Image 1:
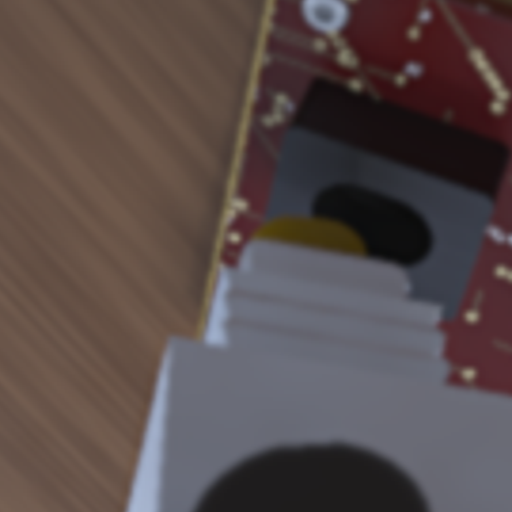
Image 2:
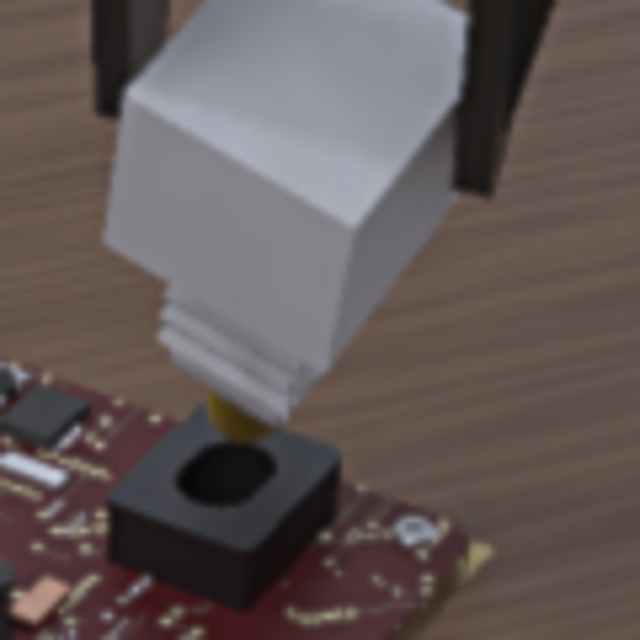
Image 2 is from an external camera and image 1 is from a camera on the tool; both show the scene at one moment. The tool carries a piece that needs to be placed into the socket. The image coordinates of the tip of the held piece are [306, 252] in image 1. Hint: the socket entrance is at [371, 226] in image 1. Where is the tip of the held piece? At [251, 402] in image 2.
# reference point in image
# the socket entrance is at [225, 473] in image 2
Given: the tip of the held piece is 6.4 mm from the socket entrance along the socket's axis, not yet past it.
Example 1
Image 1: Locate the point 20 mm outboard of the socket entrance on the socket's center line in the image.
[309, 377]
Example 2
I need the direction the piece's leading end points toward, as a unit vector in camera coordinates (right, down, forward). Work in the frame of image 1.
[-0.01, -0.40, 0.92]
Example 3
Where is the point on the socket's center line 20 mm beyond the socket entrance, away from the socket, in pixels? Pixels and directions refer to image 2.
[232, 316]
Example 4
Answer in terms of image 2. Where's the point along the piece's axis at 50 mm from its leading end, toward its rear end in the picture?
[306, 123]
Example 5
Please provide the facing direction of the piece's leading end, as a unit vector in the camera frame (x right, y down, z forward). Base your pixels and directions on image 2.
[-0.15, 0.71, 0.68]
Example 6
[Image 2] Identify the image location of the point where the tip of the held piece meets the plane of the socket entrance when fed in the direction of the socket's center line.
[249, 452]
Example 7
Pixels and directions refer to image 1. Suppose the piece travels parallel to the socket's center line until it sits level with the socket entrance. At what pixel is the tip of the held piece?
[326, 207]
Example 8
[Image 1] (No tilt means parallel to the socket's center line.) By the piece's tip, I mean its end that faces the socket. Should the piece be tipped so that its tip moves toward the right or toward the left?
Its tip should move toward the right.
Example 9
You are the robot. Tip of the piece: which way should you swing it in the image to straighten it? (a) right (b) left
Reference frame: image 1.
a
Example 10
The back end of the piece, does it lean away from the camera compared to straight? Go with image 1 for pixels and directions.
No
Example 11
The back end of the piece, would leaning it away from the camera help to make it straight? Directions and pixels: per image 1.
Yes
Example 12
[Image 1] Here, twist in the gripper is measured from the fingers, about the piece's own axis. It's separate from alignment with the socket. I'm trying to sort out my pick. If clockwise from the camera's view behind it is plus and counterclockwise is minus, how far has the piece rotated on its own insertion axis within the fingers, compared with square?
18°
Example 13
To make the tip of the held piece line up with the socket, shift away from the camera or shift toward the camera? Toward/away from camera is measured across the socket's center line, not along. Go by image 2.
toward
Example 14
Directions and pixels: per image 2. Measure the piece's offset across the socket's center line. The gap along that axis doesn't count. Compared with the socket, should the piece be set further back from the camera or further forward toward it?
Further forward
